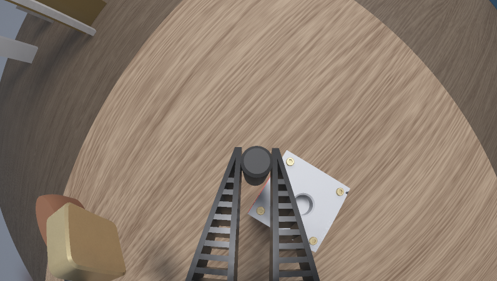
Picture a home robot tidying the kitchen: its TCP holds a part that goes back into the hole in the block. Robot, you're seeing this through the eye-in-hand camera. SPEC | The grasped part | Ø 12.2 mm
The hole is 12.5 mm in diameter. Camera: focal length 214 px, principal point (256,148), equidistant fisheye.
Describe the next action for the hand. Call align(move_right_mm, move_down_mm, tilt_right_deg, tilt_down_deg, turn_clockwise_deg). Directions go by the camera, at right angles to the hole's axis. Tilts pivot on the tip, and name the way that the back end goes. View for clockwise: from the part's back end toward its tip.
align(28.5, 16.9, -1, 0, 0)
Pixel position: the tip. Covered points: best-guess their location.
(255,174)
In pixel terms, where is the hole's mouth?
(303,205)
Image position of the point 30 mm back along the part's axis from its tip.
(256,164)
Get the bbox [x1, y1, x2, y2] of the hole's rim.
[292, 194, 313, 215]
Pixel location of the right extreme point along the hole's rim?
(313,204)
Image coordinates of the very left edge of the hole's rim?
(292,205)
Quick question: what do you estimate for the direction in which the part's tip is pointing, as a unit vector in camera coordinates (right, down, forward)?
[-0.02, 0.25, 0.97]
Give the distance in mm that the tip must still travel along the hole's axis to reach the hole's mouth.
Can't tell exactly when looking along the axis: about 0 to 13 mm. A look from the side would settle it.
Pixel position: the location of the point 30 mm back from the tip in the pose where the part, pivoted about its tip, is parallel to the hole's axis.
(255,164)
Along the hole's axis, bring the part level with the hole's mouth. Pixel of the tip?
(255,177)
